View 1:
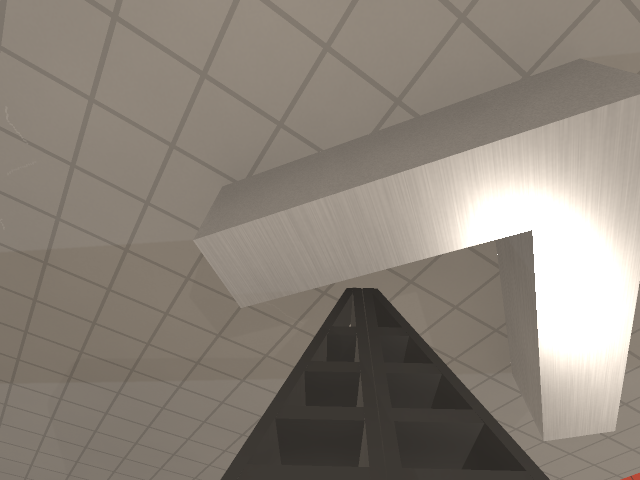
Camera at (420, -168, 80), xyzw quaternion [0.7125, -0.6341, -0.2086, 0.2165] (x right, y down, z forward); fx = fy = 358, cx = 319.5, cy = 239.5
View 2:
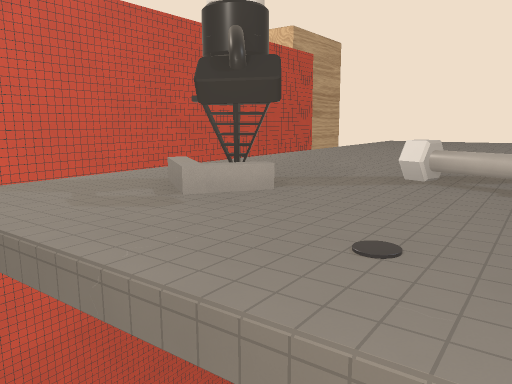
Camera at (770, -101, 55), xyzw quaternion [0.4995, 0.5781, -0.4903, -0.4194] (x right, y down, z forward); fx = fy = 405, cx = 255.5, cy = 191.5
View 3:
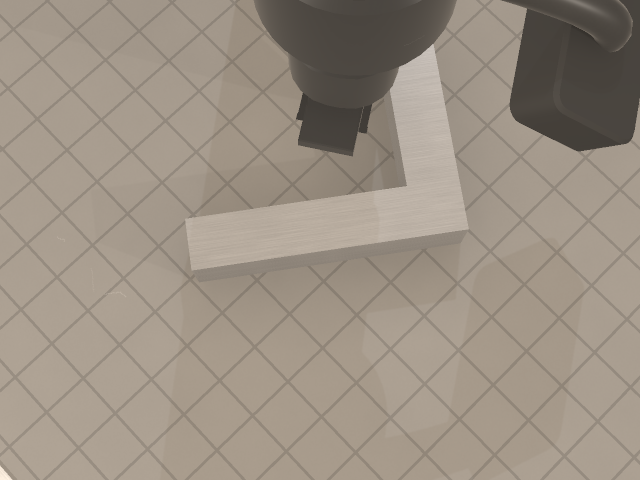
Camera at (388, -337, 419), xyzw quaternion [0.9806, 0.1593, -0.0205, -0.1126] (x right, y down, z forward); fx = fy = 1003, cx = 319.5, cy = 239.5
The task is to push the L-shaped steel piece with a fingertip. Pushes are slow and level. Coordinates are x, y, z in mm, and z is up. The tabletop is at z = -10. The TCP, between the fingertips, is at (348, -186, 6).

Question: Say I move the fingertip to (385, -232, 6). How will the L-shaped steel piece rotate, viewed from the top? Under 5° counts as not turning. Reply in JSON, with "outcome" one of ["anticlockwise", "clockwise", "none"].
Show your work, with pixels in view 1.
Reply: The push goes from (360, 303) to (585, 208).
In view 1, it goes mostly right.
The center of mass is at (489, 262). Projected to the push's height, it's at (493, 269).
The push's line passes above the center of mass.
Pushing right, above the center of mass, turns it clockwise.
Answer: {"outcome": "clockwise"}
